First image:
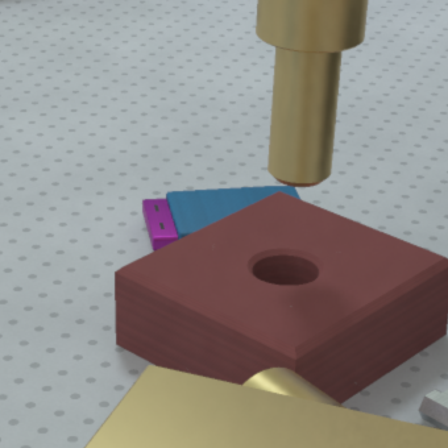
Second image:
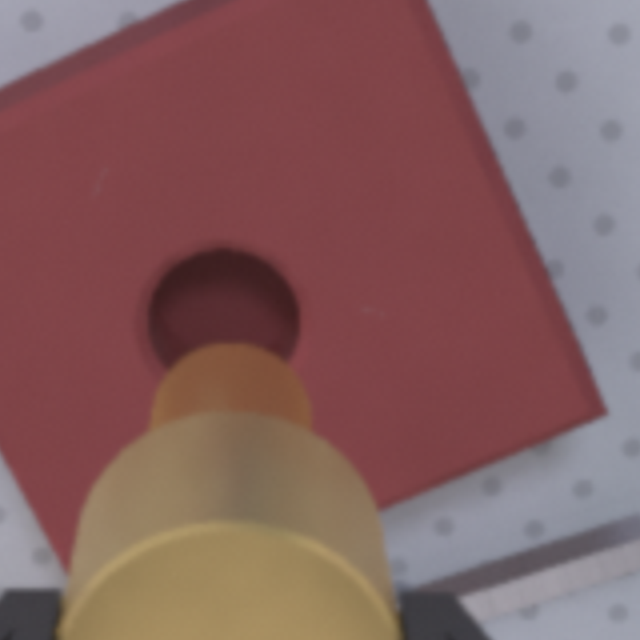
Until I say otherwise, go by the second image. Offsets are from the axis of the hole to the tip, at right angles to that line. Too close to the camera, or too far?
Too far.
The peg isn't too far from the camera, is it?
Yes, it is.
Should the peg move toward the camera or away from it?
toward
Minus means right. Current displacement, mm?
-2.0 mm
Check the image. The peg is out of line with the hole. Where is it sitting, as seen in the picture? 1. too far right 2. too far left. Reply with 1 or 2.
1
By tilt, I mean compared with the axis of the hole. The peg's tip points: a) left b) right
a
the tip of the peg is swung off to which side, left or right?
left
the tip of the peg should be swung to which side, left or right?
right
